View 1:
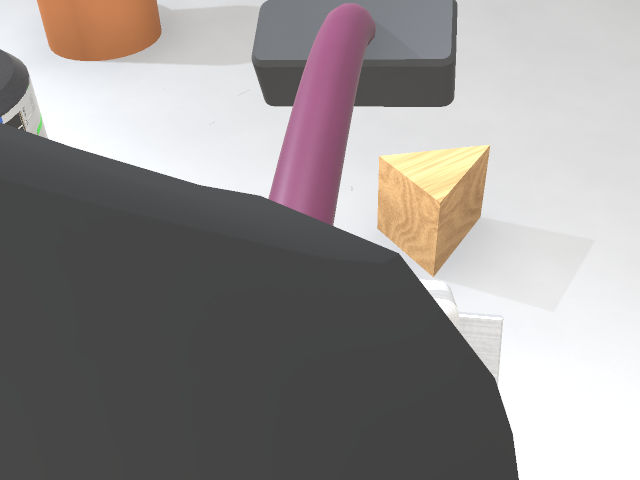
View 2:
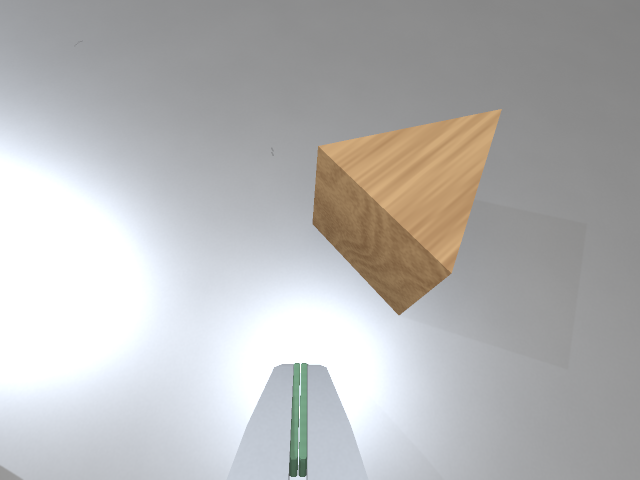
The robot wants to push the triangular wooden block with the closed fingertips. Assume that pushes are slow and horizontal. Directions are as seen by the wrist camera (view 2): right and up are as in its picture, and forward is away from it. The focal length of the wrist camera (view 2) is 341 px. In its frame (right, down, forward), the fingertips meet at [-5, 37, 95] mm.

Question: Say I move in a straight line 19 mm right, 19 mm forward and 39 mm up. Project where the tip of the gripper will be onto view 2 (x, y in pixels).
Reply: [360, 232]

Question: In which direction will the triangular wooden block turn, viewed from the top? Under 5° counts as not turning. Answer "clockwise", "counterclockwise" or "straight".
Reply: clockwise

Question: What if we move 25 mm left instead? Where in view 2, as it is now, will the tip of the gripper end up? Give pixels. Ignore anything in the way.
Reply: [212, 371]
